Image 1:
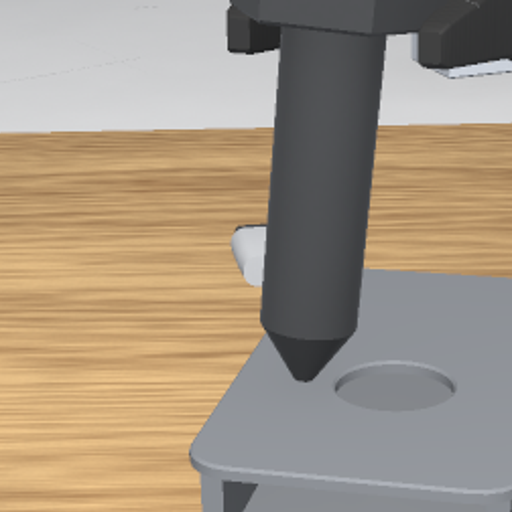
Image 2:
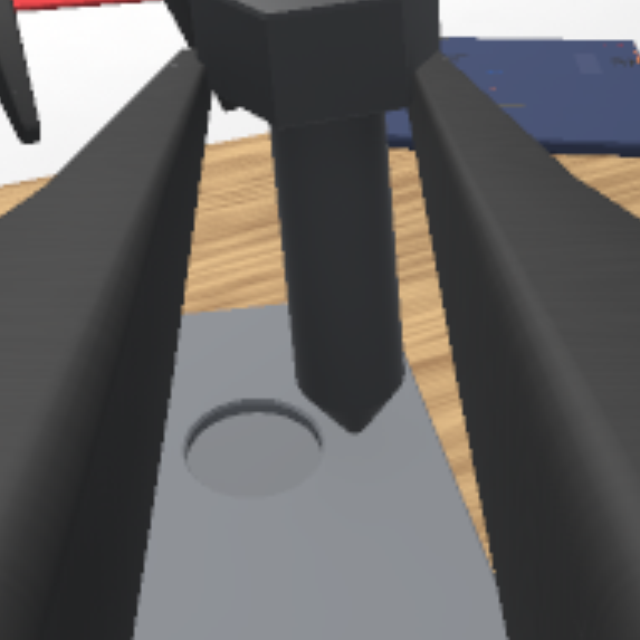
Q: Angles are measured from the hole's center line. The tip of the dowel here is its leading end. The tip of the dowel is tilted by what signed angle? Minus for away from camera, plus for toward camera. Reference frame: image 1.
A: +3.4°
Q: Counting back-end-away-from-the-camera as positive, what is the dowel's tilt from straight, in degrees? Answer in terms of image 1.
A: 3.4 degrees
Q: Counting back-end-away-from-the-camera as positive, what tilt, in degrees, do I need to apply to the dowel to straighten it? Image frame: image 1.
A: -3.4 degrees
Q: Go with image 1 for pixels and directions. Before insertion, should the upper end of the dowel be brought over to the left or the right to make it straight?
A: left
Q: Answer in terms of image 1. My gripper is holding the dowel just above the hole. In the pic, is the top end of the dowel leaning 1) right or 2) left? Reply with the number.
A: 1
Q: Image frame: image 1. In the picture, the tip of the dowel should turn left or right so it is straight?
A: right
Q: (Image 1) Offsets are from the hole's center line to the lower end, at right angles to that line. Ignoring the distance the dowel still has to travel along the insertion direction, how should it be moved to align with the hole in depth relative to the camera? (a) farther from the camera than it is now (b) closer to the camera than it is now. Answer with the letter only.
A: b
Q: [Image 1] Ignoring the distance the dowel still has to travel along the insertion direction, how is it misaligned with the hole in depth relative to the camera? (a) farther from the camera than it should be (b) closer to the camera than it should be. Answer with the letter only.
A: a
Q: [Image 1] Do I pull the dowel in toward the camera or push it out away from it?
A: Pull it in toward the camera, 1.7 mm.
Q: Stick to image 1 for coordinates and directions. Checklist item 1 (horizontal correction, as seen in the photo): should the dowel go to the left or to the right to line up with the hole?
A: Right
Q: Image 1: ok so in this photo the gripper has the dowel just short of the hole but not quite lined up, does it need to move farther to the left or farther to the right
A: farther to the right
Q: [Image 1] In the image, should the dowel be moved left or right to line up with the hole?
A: Right
